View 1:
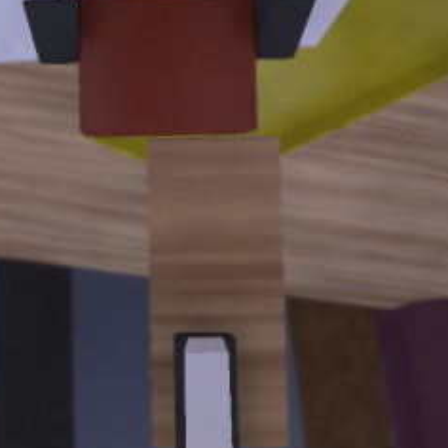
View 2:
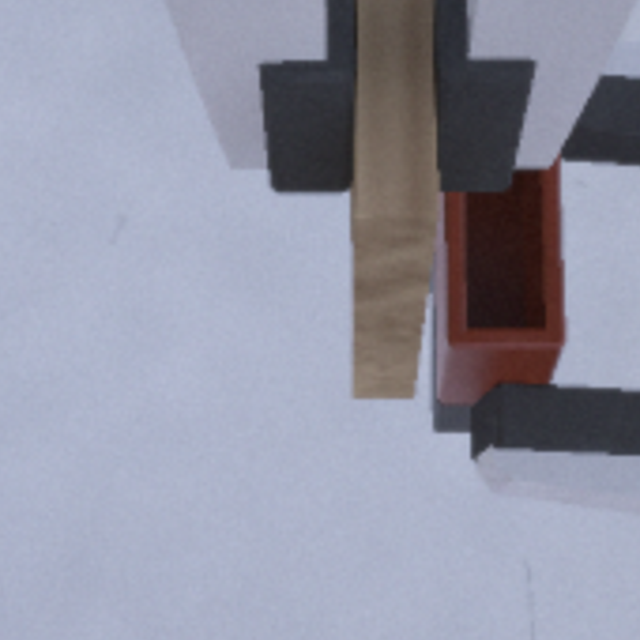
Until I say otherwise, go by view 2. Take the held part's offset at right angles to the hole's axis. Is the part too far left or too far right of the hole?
left

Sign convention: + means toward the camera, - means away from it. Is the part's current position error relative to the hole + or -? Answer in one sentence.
The error is +.

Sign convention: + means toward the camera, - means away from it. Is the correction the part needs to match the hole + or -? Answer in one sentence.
The correction is -.

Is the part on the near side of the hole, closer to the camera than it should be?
Yes
